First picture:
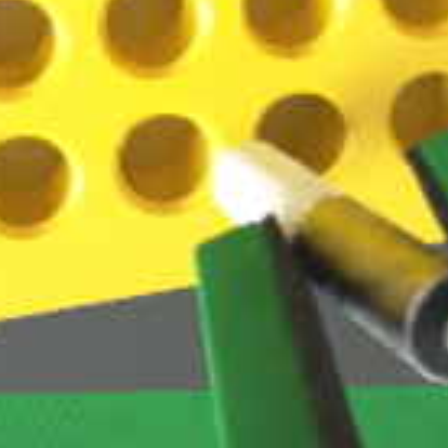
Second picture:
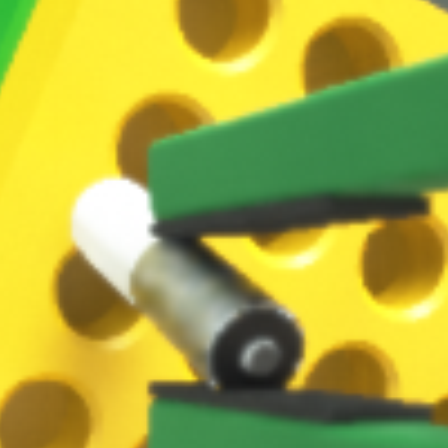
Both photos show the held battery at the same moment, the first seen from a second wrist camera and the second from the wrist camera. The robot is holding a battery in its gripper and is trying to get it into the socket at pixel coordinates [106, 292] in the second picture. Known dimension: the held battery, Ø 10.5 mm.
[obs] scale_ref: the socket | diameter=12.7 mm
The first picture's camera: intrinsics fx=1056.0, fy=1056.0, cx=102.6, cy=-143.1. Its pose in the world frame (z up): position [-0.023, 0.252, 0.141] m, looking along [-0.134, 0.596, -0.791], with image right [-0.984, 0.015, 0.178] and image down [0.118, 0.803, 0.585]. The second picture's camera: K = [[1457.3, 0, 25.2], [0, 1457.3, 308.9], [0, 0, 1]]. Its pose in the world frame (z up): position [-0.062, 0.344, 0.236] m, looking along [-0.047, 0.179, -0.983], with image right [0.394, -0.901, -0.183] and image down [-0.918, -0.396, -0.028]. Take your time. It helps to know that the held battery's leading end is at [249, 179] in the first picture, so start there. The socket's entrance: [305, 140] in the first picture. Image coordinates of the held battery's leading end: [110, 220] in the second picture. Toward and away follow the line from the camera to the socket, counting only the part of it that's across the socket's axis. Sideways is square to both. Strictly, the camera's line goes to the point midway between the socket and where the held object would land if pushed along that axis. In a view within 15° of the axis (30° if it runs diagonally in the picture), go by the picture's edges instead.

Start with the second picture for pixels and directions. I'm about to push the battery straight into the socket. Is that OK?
No. Tilt the battery's back end 10 deg up in the image and 4 deg toward the camera, pivoting on its tip. Shift the battery 8 mm down in the image and 3 mm away from the camera. Then push it straight in.
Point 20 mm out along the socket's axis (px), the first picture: [363, 206]
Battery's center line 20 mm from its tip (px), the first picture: [325, 234]
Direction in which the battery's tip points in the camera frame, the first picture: [-0.31, -0.03, 0.95]
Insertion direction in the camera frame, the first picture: [-0.15, -0.12, 0.98]
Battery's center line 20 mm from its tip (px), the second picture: [168, 273]
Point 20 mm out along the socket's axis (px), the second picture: [165, 320]
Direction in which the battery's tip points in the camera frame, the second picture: [-0.27, -0.35, 0.90]
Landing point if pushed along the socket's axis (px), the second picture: [108, 219]
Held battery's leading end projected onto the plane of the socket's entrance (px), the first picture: [247, 176]
